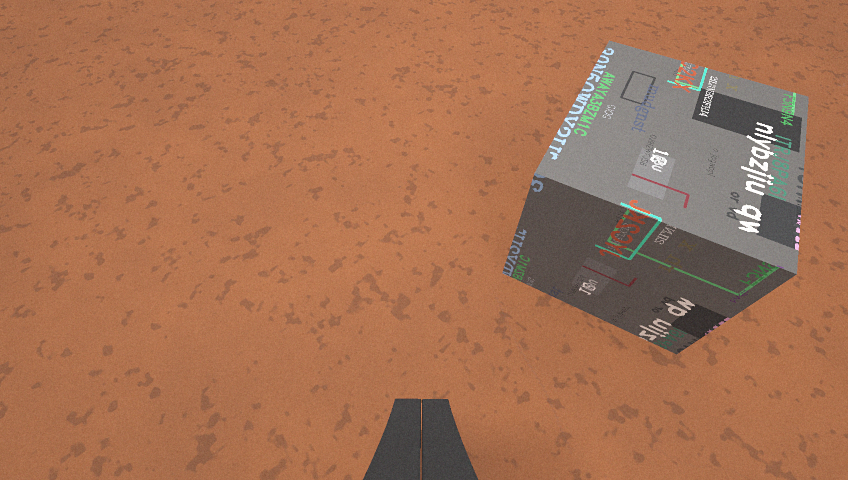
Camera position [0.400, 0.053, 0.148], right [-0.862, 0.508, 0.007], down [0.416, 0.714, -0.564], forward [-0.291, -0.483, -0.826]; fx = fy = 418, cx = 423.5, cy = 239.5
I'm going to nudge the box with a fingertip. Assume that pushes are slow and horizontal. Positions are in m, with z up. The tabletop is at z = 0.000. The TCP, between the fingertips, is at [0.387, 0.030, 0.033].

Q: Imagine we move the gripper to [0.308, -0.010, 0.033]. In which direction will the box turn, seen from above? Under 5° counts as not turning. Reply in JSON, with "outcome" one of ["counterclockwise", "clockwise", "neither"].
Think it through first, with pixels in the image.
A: The push goes from [421, 405] to [552, 188].
In the image, it goes mostly up.
The center of mass is at [641, 192]. Projected to the push's height, it's at [646, 185].
The push's line passes left of the center of mass.
Pushing up, left of the center of mass, turns it clockwise.
Answer: {"outcome": "clockwise"}

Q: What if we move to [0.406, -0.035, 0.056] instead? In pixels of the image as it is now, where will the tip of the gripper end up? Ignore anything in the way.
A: [242, 208]

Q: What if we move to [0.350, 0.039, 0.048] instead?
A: [566, 343]

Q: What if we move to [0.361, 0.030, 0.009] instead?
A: [490, 379]
